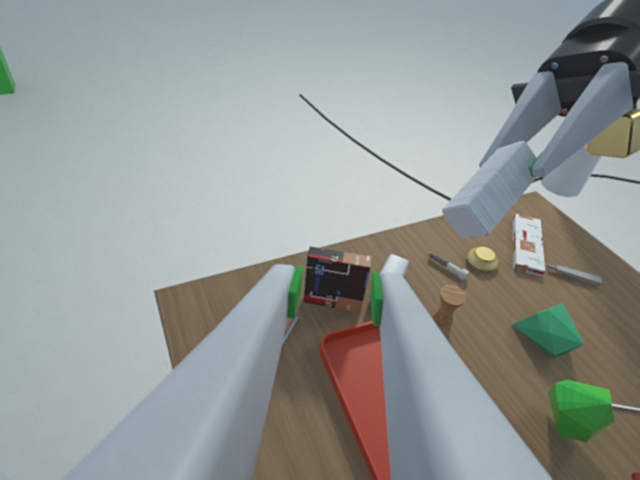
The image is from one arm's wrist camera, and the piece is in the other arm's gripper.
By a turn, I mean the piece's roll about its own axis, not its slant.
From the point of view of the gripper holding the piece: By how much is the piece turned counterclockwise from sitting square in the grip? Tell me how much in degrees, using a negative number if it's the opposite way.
-19
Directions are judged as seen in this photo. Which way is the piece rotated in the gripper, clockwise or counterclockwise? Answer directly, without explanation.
counterclockwise
